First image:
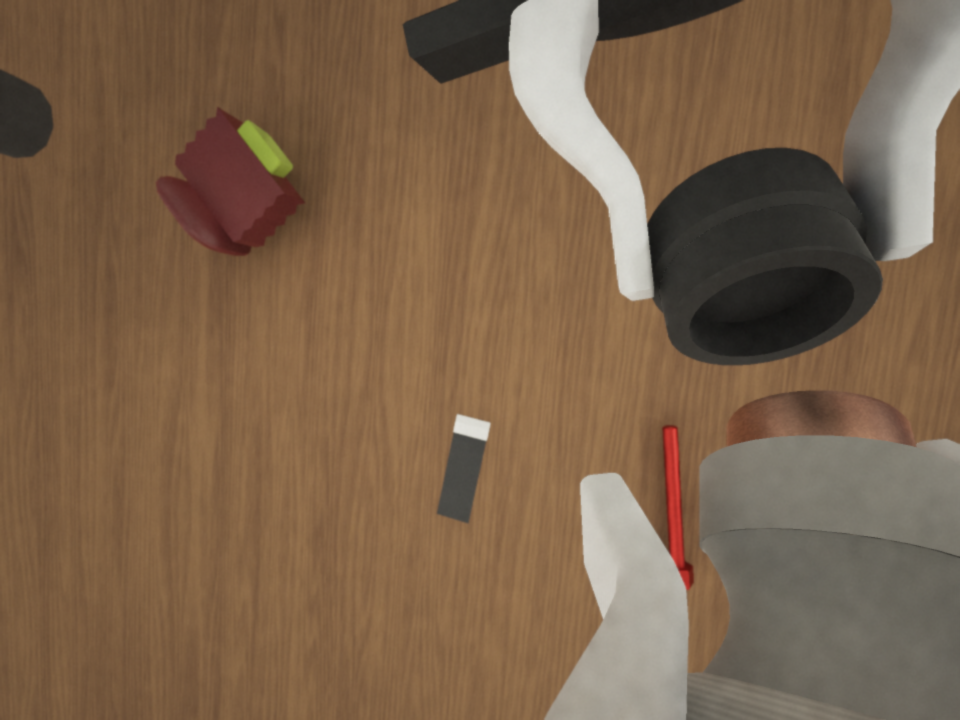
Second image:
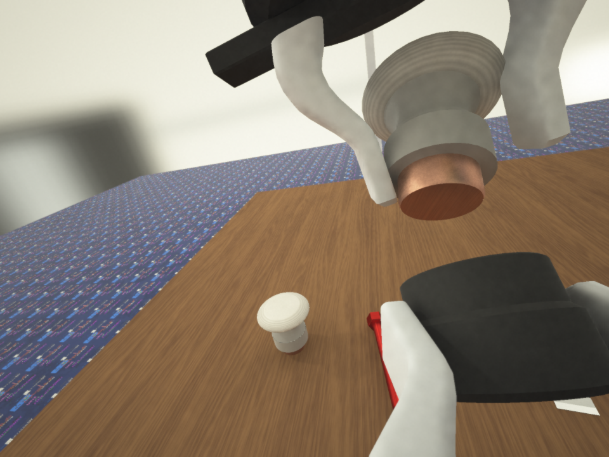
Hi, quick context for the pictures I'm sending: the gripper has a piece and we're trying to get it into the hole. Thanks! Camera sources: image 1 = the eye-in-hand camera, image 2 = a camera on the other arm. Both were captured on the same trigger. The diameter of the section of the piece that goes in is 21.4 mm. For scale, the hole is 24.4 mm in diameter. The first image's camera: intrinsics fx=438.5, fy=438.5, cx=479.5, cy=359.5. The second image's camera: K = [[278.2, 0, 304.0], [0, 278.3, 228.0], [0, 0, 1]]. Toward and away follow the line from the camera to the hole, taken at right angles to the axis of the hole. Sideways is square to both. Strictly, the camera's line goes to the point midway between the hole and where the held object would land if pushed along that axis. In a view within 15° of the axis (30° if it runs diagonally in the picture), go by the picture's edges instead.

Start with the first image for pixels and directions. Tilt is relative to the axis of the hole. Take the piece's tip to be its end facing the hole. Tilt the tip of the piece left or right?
Left
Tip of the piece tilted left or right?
Right
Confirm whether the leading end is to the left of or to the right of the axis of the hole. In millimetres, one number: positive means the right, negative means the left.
0.4
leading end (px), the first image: (809, 425)
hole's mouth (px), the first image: (766, 317)
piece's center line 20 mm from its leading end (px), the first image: (829, 570)
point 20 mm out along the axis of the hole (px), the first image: (805, 423)
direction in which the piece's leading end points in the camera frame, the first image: [0.25, -0.83, 0.50]
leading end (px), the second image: (439, 204)
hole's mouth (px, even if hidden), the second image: (467, 276)
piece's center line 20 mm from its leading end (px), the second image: (433, 146)
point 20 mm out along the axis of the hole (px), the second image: (441, 205)
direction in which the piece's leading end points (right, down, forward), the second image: [-0.10, 0.91, -0.41]
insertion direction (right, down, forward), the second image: [0.09, 0.89, -0.45]
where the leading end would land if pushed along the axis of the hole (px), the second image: (465, 276)
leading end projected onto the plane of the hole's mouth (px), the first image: (768, 316)
